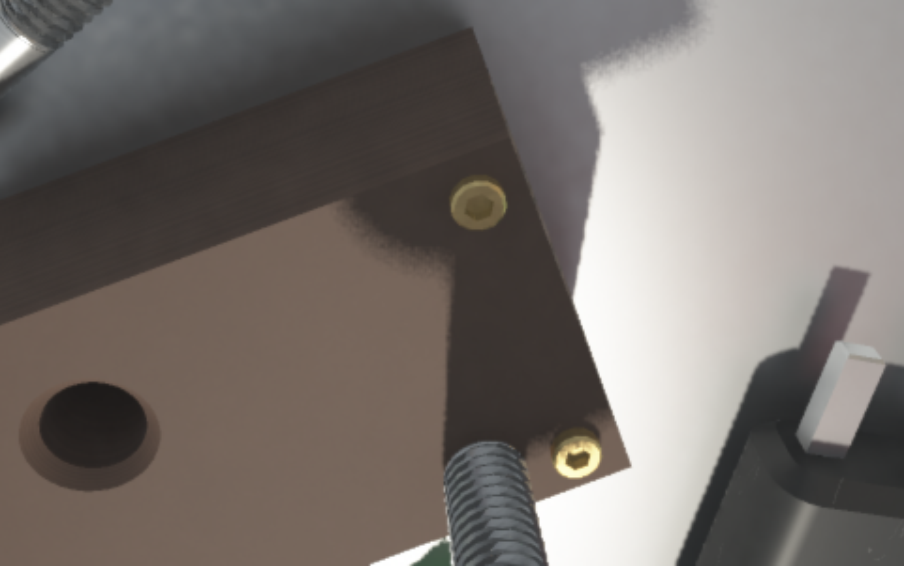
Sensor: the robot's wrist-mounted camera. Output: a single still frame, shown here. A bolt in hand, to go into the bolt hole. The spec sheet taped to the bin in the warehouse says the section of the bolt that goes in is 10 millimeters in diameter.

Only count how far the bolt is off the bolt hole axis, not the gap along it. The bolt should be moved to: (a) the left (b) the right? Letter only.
a
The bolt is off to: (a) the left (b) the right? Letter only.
b
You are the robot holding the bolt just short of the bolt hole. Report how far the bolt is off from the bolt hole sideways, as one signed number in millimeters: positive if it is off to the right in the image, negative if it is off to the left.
+43.3 mm
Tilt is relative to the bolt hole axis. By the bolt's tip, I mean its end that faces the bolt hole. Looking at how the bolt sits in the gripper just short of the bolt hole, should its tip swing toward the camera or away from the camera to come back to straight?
Its tip should swing 2° toward the camera.
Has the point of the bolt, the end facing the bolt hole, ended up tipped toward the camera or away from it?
Away from it
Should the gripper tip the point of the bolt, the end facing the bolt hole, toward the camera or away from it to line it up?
Toward the camera
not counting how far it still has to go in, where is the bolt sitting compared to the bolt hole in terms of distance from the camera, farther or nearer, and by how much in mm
farther, 4.7 mm
